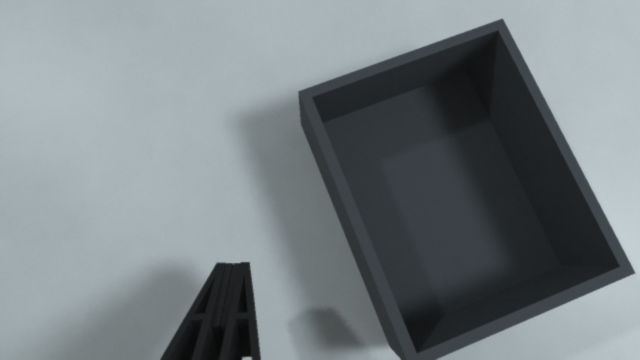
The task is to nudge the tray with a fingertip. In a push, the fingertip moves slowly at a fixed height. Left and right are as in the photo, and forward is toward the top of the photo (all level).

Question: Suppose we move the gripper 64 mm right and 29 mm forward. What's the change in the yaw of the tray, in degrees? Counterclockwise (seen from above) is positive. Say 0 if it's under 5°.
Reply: 0
